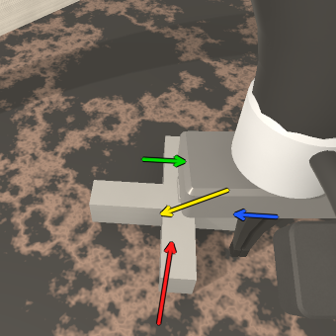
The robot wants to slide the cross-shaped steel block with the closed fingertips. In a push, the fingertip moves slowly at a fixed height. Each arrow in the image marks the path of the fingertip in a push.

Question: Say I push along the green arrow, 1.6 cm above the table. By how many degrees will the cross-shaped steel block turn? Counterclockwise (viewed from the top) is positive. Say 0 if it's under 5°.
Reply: -16
